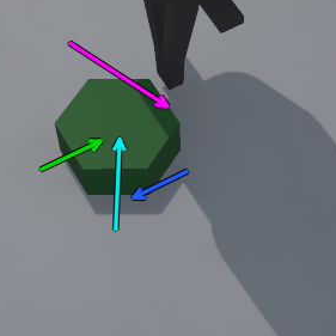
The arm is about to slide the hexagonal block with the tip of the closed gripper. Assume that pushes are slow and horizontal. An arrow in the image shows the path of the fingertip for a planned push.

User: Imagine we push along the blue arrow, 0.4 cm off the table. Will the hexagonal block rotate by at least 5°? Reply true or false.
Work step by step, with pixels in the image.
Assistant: The push goes from (186, 171) to (133, 197).
In the image, it goes mostly left.
The center of mass is at (118, 136). Projected to the push's height, it's at (119, 146).
The push's line passes below the center of mass.
Pushing left, below the center of mass, turns it clockwise.
Answer: true
